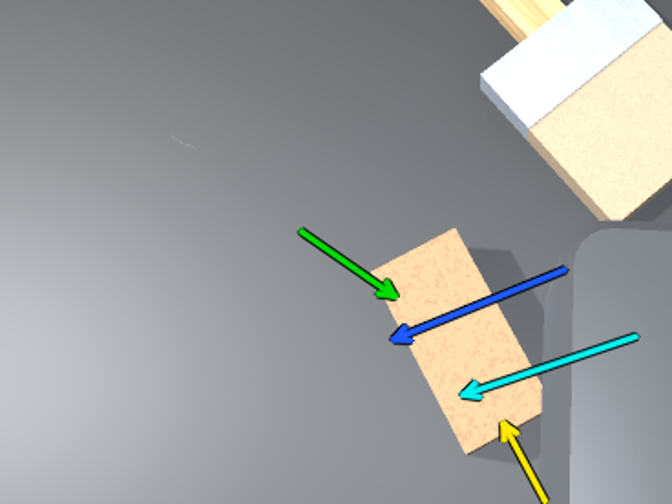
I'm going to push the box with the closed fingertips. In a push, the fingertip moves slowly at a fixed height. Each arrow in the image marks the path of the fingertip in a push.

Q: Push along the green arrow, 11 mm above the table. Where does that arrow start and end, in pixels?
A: From (301, 231) to (394, 296)

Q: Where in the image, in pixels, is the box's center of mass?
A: (461, 343)

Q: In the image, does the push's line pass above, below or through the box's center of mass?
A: Through it

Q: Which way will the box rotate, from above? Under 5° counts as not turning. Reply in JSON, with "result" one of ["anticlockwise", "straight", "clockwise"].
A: {"result": "straight"}
